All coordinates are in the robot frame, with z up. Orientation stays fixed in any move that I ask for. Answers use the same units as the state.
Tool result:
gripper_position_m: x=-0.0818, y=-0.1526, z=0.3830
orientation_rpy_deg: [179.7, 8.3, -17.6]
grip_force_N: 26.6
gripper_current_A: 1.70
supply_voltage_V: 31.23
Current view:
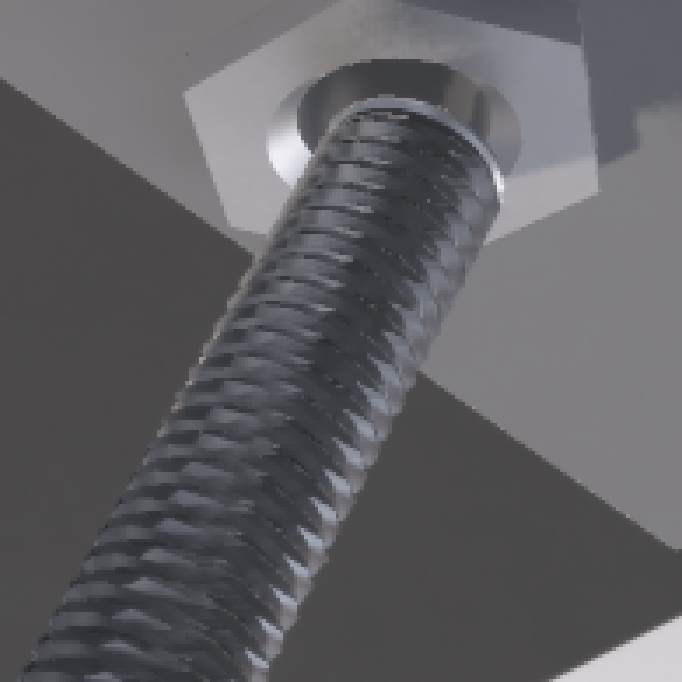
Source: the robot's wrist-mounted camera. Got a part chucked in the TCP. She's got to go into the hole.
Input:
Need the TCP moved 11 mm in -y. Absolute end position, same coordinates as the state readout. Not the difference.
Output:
x=-0.0818, y=-0.1636, z=0.3830
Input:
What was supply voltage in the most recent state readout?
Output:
31.23 V
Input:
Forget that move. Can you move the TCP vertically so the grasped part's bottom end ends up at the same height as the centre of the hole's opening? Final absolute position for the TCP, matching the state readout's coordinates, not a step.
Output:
x=-0.0818, y=-0.1526, z=0.3808
